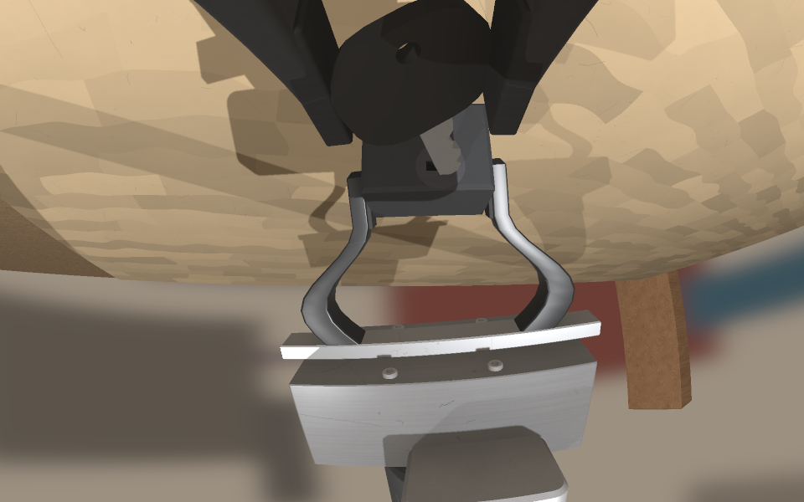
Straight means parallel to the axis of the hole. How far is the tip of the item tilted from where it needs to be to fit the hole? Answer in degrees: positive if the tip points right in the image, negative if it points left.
+11°

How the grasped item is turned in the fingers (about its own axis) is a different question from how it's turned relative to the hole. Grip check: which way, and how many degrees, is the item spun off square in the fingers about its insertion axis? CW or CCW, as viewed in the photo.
CCW 24°

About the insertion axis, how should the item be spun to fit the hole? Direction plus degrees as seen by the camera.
CW 26°

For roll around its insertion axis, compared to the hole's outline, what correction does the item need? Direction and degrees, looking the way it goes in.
Clockwise 26°

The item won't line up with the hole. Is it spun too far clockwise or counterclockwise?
It's spun 26° too far counterclockwise.

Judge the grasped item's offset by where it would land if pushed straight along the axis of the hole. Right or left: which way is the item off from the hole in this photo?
It's off to the right.

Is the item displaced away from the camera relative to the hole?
No

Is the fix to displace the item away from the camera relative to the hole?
Yes
